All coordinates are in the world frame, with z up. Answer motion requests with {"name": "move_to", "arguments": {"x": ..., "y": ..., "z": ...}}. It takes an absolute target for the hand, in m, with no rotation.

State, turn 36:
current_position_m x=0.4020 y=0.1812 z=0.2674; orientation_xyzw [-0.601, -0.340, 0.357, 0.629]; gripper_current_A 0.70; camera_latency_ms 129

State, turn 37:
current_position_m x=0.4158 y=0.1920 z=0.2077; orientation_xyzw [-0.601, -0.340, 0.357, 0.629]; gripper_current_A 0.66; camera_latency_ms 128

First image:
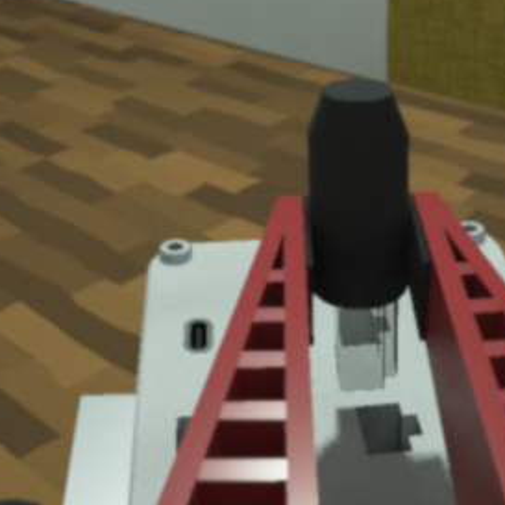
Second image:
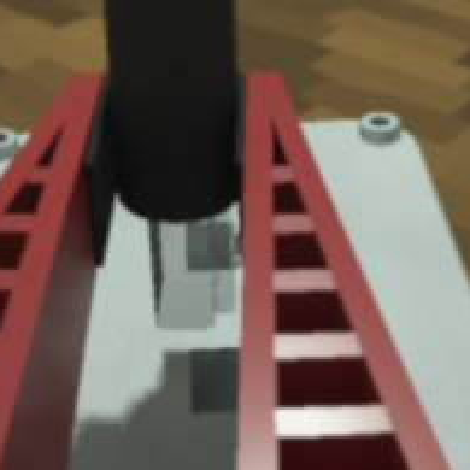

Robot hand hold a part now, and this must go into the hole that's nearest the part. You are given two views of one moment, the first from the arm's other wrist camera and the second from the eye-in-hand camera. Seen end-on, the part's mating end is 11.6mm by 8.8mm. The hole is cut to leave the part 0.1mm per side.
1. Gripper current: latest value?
0.66 A
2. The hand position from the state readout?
x=0.4158 y=0.1920 z=0.2077
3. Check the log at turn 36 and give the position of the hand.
x=0.4020 y=0.1812 z=0.2674
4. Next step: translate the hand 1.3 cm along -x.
{"name": "move_to", "arguments": {"x": 0.4028, "y": 0.1920, "z": 0.2077}}
